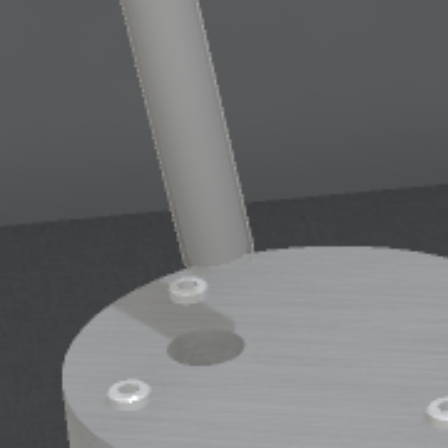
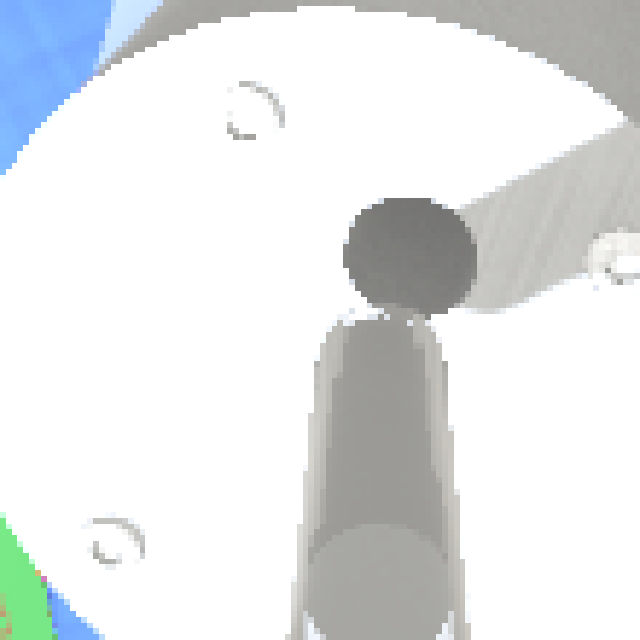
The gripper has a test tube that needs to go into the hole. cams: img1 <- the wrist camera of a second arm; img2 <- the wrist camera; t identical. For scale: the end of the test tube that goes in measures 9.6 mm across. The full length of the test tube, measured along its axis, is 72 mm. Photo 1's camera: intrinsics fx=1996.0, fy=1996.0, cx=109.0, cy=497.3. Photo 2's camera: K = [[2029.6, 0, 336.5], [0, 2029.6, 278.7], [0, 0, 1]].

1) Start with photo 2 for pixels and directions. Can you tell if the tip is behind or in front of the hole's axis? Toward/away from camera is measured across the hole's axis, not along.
Behind

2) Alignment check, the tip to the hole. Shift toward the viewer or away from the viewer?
Toward

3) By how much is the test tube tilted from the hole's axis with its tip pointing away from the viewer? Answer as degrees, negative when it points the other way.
11

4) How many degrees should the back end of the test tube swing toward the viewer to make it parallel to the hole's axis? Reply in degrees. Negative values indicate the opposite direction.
-11

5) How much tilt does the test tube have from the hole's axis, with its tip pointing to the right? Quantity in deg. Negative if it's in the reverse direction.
-7
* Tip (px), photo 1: [220, 263]
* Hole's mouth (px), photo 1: [205, 347]
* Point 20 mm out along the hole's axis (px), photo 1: [194, 213]
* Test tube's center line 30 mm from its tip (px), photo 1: [169, 43]
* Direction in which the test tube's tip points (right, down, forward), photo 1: [0.24, 0.90, 0.36]
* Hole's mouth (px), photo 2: [410, 257]
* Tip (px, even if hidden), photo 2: [381, 361]
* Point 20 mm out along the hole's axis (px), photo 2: [363, 371]
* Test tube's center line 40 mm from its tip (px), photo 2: [379, 594]
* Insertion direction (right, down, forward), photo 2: [0.20, -0.41, 0.89]
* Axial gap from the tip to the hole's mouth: 12 mm
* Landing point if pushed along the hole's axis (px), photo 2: [408, 291]
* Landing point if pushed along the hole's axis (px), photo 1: [227, 345]

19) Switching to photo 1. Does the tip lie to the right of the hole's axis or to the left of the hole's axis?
Right

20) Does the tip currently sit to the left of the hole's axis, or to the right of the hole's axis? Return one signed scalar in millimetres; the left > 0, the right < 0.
-3
